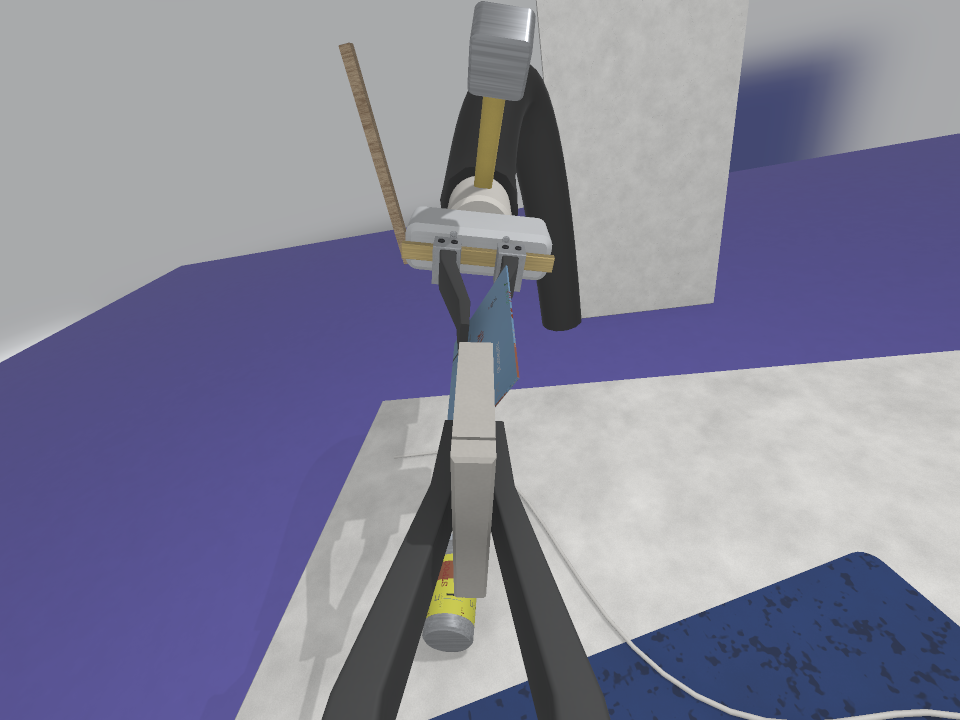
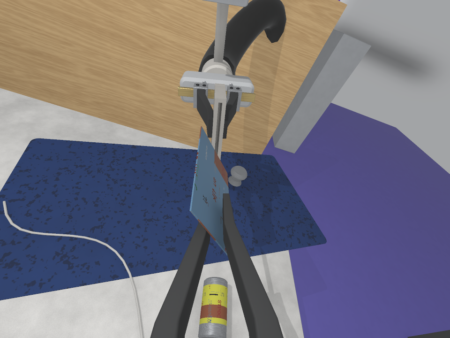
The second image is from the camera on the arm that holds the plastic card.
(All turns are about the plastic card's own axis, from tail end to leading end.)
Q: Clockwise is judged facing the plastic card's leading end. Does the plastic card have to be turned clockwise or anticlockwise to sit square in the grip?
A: Anticlockwise
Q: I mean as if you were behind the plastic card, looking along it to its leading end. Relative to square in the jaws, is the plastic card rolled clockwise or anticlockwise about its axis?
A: Anticlockwise
